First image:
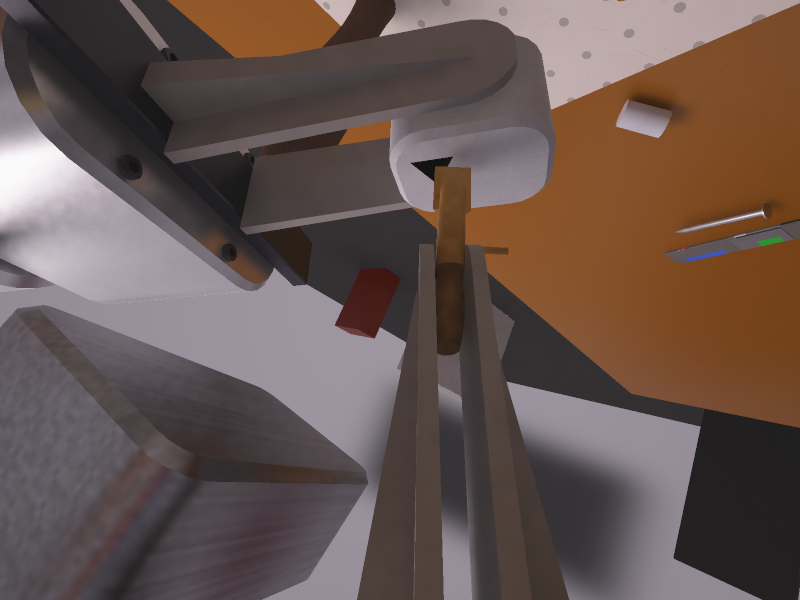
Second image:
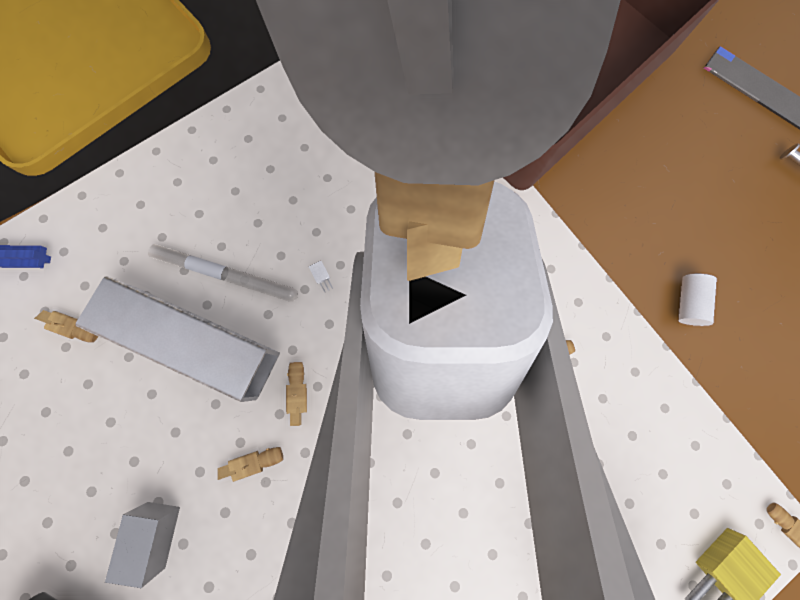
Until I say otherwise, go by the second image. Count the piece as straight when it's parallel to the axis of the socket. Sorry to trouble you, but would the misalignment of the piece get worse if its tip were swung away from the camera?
Yes
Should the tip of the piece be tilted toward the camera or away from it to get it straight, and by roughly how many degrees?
Toward the camera, 3°
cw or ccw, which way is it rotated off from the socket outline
cw
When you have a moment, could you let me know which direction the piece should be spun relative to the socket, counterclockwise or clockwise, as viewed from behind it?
Counterclockwise
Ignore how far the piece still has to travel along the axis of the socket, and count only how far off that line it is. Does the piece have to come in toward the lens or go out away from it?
in
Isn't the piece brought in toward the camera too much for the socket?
No
